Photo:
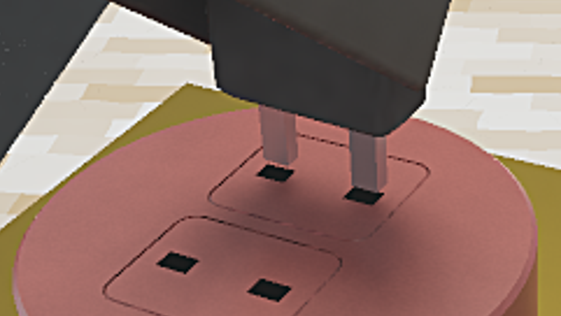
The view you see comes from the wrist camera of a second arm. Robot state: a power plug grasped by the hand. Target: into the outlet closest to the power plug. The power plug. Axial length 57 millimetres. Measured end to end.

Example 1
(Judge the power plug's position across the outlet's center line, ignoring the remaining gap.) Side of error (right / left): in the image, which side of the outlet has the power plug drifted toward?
Right

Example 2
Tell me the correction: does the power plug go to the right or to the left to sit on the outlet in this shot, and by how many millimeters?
To the left, 1.5 millimeters

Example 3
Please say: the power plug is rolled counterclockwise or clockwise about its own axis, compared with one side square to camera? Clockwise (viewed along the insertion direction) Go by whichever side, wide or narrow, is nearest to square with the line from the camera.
clockwise

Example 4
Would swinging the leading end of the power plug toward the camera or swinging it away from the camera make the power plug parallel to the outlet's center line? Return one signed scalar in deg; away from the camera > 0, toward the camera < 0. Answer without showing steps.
-2
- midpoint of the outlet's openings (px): [318, 184]
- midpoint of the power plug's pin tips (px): [324, 172]
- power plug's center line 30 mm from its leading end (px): [315, 45]
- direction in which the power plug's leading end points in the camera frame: [0.06, 0.76, 0.65]
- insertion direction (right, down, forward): [0.09, 0.78, 0.62]
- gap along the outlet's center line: 3.2 mm
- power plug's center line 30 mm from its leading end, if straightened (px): [312, 44]
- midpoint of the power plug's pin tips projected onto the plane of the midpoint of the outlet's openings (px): [326, 185]
